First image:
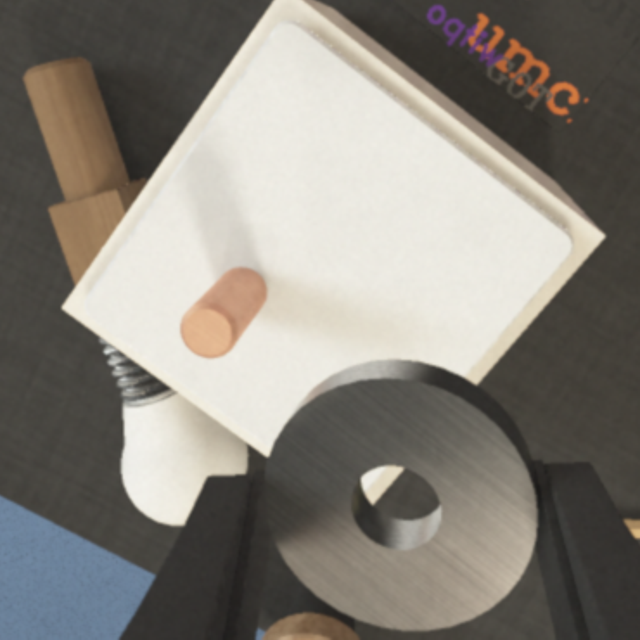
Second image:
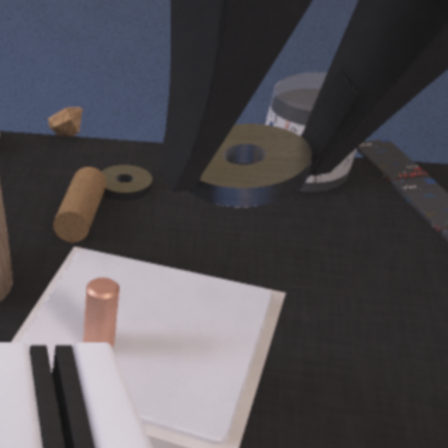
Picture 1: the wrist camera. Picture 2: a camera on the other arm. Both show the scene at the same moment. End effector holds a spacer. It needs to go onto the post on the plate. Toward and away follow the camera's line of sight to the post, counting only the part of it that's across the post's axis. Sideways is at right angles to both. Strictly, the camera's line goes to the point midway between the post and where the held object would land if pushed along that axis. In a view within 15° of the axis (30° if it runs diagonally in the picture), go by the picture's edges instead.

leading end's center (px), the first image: (403, 481)
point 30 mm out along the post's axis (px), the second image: (108, 219)
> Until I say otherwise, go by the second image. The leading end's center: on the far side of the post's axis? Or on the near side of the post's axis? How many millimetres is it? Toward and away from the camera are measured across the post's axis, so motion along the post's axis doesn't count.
far side, 13.5 mm
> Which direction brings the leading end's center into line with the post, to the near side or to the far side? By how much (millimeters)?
near side, 13.5 mm
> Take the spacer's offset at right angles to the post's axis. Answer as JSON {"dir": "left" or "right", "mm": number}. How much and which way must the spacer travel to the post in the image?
{"dir": "left", "mm": 42.1}
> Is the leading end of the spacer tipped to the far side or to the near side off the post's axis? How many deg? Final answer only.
far side, 2.8°
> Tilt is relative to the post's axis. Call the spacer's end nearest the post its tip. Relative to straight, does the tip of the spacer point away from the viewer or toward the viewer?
away
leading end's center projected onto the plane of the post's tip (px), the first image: (413, 367)
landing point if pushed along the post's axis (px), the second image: (220, 276)
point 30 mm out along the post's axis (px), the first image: (155, 393)
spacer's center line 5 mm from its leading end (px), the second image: (244, 160)
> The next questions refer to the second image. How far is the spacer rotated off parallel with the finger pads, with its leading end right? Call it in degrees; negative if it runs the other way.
10.7
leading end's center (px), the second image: (242, 173)
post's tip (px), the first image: (207, 332)
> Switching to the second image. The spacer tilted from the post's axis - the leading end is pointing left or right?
right
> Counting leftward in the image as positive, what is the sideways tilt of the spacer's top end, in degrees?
5.9°
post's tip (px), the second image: (103, 285)
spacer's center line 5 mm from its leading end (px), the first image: (398, 499)
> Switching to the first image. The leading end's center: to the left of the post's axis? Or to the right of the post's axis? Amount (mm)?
right, 42.6 mm
